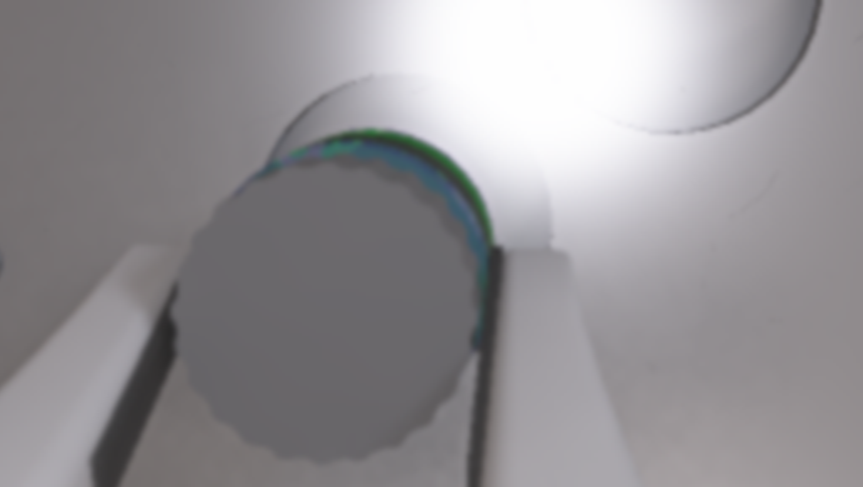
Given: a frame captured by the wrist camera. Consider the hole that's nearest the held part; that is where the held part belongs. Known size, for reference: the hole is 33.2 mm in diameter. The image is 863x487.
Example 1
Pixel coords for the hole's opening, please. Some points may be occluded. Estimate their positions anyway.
(403, 222)
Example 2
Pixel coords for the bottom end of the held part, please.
(374, 248)
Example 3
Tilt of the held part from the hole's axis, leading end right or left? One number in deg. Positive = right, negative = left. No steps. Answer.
-1
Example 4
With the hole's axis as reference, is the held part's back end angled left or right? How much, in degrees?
Right, 1°
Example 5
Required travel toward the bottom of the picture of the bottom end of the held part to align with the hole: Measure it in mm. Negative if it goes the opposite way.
-2.7
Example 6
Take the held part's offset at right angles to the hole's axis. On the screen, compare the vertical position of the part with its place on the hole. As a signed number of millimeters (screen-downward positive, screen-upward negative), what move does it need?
-2.7 mm
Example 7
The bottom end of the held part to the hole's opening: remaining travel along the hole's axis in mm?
Can't tell exactly when looking along the axis: about 0 to 17 mm. A side view would settle it.
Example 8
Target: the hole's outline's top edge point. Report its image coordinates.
(402, 73)
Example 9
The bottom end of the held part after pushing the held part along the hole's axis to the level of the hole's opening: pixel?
(376, 246)
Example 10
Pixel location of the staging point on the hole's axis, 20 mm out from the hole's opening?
(384, 242)
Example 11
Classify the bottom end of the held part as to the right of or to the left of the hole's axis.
Left
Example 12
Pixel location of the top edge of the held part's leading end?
(373, 145)
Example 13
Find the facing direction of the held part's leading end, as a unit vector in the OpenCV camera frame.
[-0.02, -0.07, 1.00]
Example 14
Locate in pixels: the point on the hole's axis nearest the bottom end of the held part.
(401, 224)
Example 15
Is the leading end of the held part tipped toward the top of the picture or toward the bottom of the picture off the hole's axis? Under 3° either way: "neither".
neither
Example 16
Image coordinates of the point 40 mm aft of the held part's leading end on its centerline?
(330, 307)
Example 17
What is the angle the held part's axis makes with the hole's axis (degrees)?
1°
